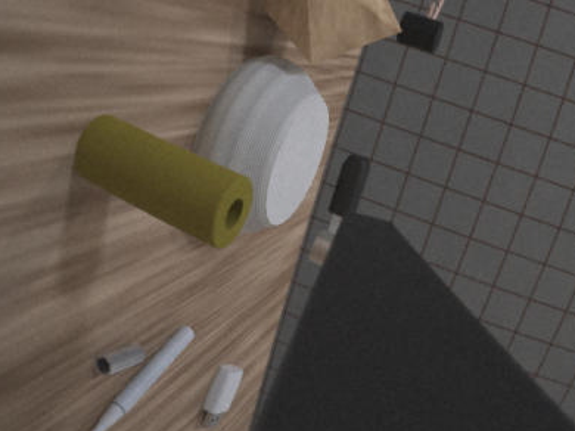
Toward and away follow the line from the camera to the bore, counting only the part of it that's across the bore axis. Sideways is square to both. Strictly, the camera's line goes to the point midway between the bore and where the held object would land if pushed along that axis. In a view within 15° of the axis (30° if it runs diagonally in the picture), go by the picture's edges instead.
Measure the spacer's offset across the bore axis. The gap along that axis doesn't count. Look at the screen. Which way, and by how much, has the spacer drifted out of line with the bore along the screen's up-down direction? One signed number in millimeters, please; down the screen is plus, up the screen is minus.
-1 mm
